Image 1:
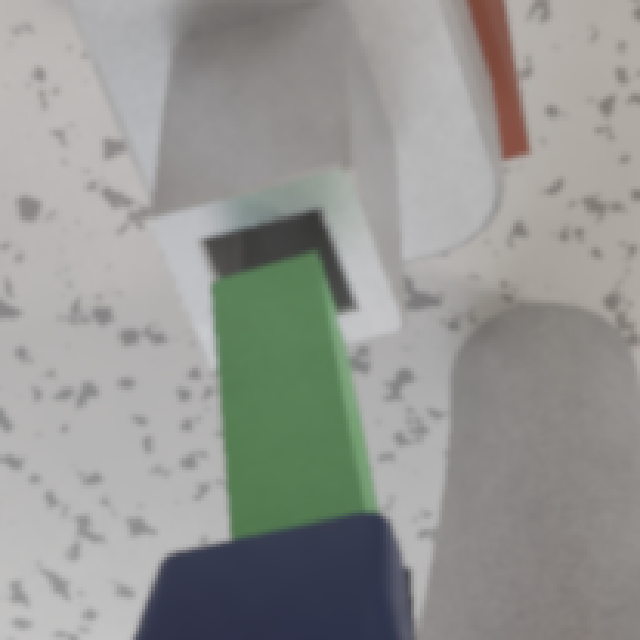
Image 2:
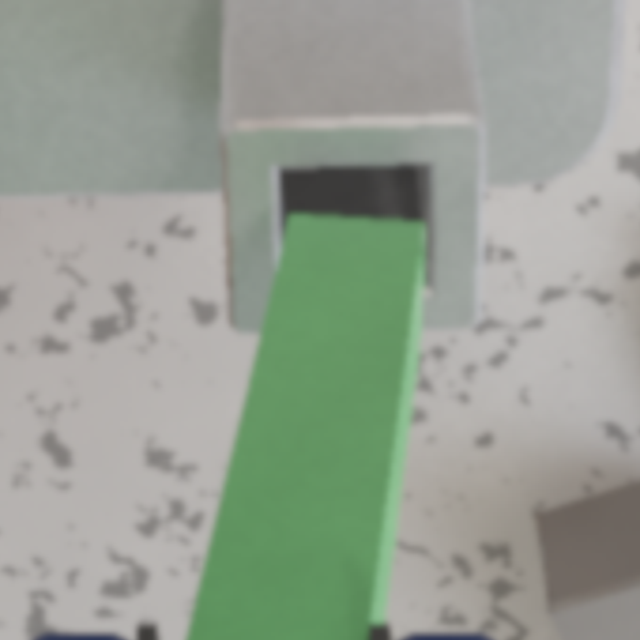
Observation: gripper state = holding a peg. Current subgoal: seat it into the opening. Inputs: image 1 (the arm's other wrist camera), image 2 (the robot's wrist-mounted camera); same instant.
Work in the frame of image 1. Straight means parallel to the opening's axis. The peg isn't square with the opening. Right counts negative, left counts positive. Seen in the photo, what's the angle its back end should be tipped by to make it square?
5°
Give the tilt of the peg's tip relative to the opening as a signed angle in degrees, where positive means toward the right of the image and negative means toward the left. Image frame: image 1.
-5°
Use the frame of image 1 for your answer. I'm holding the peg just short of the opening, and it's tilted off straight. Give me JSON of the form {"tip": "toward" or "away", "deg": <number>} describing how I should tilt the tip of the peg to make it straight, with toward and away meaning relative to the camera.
{"tip": "toward", "deg": 9}
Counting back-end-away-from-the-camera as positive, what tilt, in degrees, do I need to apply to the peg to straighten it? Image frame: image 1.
9 degrees
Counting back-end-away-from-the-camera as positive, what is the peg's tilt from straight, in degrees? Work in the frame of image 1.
-9 degrees
